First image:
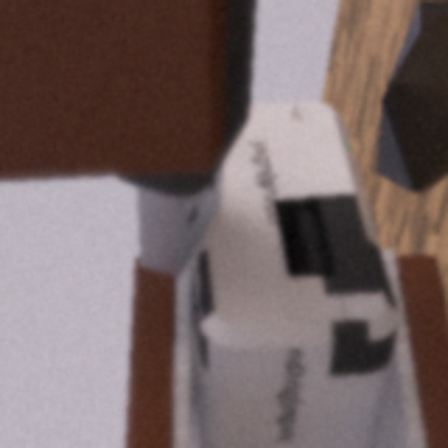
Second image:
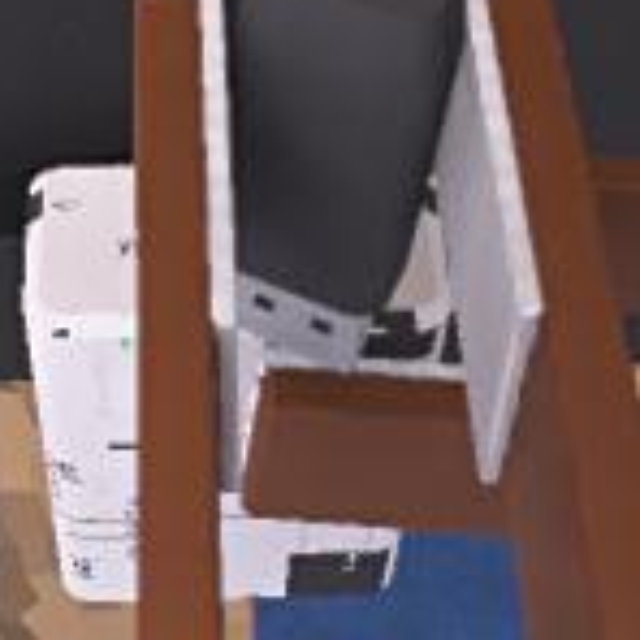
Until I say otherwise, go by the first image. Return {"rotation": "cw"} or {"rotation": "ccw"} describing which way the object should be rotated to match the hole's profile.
{"rotation": "ccw"}
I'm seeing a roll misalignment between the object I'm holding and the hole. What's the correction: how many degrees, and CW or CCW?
26° CCW
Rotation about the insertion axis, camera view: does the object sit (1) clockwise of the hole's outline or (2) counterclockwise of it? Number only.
1
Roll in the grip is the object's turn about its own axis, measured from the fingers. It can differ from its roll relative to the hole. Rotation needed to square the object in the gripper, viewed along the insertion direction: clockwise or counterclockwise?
Counterclockwise
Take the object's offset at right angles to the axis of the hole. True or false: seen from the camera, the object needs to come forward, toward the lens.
False
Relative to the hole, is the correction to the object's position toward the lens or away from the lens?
Away from the lens
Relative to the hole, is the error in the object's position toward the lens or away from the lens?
Toward the lens
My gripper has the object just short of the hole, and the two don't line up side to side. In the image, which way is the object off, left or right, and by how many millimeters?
Left, 12.6 mm
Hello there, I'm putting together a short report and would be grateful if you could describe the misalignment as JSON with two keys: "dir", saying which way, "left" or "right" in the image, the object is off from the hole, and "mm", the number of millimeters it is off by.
{"dir": "left", "mm": 12.6}
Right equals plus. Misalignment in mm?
-12.6 mm
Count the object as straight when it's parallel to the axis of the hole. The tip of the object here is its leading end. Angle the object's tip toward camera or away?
toward
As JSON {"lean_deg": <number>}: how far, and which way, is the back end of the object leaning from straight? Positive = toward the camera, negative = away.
{"lean_deg": 3}
